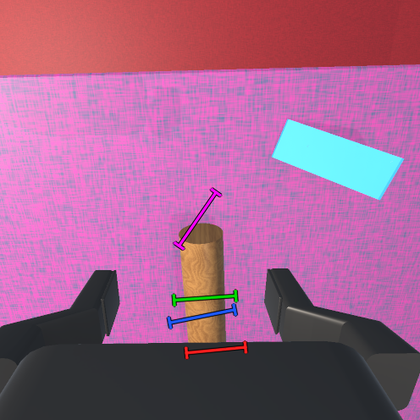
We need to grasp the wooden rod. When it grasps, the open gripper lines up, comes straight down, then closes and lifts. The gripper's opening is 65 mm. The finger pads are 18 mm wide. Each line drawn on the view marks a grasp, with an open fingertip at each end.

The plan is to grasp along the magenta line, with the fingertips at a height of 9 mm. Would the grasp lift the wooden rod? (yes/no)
no
